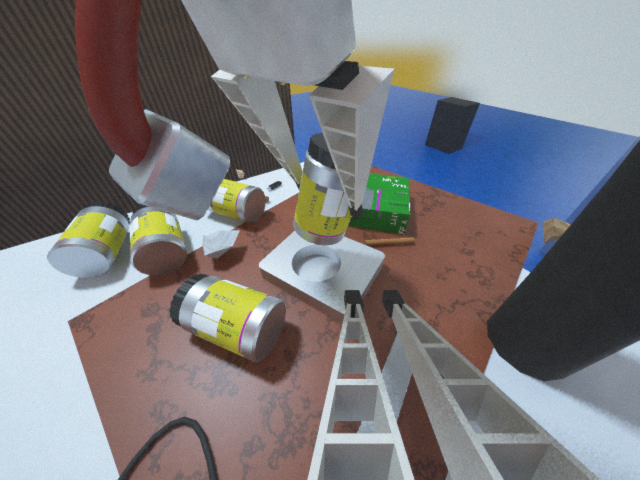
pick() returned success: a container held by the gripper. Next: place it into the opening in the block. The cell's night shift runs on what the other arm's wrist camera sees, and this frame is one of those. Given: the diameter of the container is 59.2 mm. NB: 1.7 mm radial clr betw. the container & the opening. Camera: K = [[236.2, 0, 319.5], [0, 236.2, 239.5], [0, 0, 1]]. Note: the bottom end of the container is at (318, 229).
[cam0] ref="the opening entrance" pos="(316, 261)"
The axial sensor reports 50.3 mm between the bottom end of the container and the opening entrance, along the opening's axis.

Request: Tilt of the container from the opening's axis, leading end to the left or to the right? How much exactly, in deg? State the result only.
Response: Left, 13°
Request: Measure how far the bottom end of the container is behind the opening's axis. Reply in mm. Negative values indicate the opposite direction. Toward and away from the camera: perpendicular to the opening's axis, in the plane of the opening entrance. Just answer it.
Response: 4.4
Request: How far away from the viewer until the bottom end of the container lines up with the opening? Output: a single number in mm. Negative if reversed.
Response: -4.4
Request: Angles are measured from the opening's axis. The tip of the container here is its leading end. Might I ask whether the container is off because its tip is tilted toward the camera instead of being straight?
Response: Yes
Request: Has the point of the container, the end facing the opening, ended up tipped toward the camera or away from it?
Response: Toward the camera
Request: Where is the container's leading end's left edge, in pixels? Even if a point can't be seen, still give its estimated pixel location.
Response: (294, 225)
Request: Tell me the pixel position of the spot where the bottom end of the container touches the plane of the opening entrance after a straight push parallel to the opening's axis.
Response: (319, 258)
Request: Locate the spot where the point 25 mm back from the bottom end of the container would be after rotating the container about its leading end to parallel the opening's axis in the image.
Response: (318, 211)
